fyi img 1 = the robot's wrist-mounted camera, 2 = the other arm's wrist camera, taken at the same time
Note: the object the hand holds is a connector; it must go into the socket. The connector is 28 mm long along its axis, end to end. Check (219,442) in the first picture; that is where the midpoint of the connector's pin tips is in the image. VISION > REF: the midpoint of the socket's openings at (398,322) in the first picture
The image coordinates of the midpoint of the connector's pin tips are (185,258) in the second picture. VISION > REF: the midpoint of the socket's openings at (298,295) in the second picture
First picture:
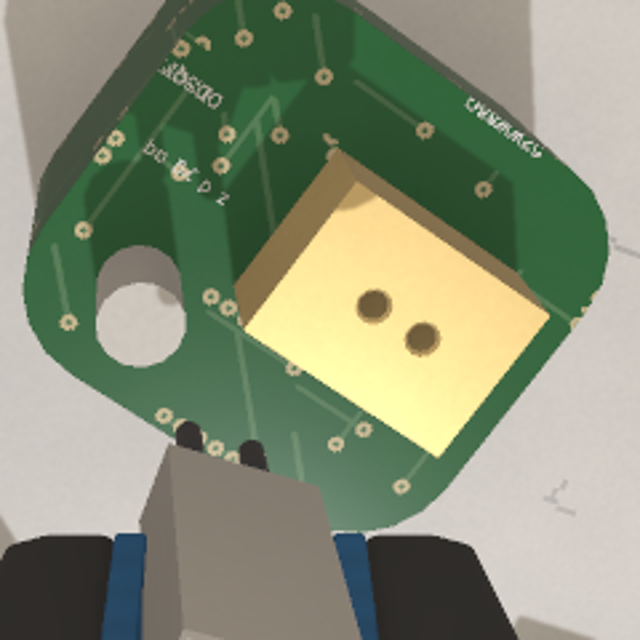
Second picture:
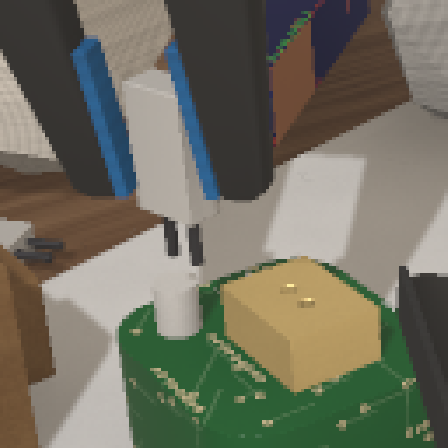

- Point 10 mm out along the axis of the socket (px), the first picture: (427,380)
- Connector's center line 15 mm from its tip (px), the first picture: (238,561)
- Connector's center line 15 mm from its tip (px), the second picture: (174,166)
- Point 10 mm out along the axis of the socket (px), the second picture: (293,236)
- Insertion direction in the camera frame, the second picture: [0.09, 0.88, 0.47]
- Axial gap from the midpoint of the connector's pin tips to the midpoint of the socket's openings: 7 mm
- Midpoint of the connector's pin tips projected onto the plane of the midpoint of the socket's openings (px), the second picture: (190,300)
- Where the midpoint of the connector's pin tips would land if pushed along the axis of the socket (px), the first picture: (212,396)

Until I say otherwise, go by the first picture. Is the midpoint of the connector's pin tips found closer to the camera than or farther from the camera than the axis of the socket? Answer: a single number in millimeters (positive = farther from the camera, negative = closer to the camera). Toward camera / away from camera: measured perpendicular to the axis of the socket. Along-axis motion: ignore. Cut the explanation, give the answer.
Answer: 1

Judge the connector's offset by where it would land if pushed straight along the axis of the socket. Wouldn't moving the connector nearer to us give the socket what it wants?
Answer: Yes

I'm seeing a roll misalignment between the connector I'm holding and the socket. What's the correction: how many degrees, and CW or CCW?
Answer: 16.4° CW

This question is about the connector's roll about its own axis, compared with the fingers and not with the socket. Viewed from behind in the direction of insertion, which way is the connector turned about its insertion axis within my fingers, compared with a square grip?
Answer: Clockwise

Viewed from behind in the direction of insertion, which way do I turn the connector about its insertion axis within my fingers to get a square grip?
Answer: Anticlockwise

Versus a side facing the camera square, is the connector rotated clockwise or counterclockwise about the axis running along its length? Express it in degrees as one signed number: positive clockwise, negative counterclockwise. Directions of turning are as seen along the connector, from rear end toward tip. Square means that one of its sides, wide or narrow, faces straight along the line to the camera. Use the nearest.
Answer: 28.0

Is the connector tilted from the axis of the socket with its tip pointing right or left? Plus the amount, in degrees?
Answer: 0.0°
